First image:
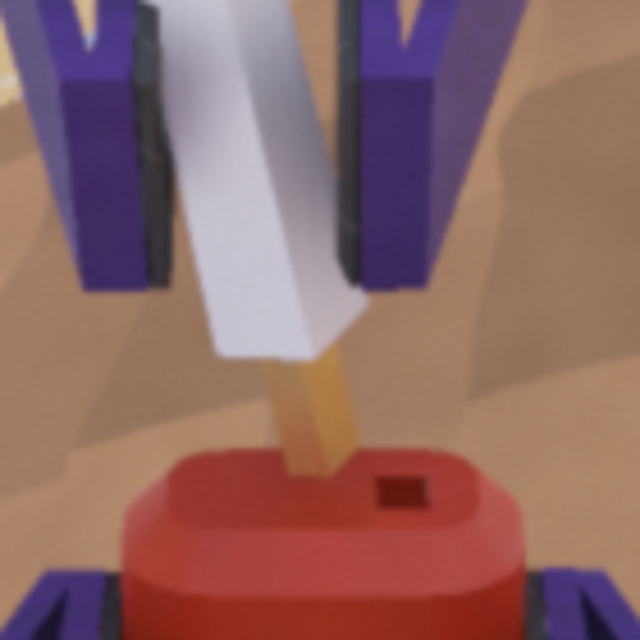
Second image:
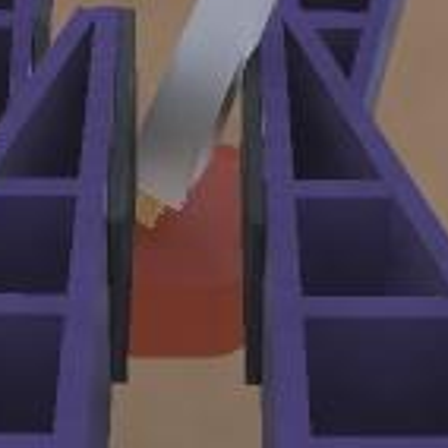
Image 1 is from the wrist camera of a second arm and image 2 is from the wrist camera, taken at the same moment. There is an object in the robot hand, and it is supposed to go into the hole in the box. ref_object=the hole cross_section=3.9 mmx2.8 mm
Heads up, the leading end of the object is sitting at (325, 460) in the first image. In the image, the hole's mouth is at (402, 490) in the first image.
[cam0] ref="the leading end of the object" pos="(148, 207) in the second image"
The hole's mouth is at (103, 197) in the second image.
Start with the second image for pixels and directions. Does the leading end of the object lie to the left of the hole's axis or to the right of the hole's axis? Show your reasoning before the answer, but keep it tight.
Tip at (148, 207), hole at (103, 197)
Gap along the axis ≈ 1.1 mm
Pushed straight in, it lands at (148, 212)
Its miss has a component of 44.4 px to the right
Scale that way ≈ 11.18 px/mm
Offset = 44.4 / 11.18 = 4.0 mm
So: Right
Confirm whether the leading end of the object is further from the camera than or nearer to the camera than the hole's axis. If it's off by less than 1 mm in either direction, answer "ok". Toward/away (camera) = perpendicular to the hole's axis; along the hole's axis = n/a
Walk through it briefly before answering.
The second image: tip at (148, 207), hole at (103, 197)
The first image: tip at (325, 460), hole at (402, 490)
Let g be the gap along the axis, d the offset away from the second image's camera, and s the offset to the right in the second image
s ≈ 4.0 mm
In the second image it looks -1.3 mm out along the axis: 0.45 g + 0.89 d - 0.02 s = -1.3
In the first image it looks 1.6 mm out along the axis: 0.89 g - 0.46 d - 0.05 s = 1.6
Solving: g = 1.0 mm, d = -1.9 mm
So: Nearer
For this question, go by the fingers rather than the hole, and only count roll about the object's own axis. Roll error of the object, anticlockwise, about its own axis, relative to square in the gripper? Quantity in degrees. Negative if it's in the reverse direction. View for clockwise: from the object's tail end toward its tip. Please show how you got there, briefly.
Across its tip, its midline runs from (136, 200) to (160, 214)
Square in the fingers, that would run from (134, 206) to (162, 209)
So it's rolled about 28° clockwise
So: -28
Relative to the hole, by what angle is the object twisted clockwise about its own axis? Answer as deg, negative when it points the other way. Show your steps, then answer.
Across its tip, its midline runs from (136, 200) to (160, 214)
Matched to the hole, that would run from (134, 206) to (162, 209)
So it's rolled about 28° clockwise
So: +28
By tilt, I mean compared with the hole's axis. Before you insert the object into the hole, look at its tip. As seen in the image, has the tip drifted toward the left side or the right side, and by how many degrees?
The left side, 12 degrees
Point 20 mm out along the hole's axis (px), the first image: (405, 135)
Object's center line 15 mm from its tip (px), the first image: (263, 205)
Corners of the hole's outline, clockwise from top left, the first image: (375, 474), (427, 474), (429, 507), (376, 507)
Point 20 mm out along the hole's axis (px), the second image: (93, 85)
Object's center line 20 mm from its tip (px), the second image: (194, 98)
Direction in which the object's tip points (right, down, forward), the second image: [-0.19, 0.52, 0.83]
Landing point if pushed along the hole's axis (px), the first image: (325, 477)
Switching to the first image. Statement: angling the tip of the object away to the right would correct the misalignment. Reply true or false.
false
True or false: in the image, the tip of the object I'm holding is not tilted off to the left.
True
